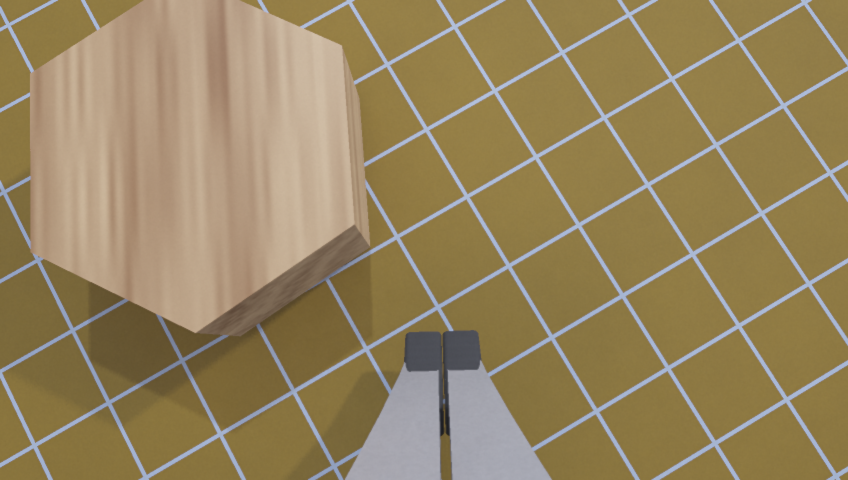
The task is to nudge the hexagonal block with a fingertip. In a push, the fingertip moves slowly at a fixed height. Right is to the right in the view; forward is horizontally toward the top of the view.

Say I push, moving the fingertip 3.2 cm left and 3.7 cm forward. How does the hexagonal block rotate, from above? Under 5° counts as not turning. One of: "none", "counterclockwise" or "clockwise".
counterclockwise
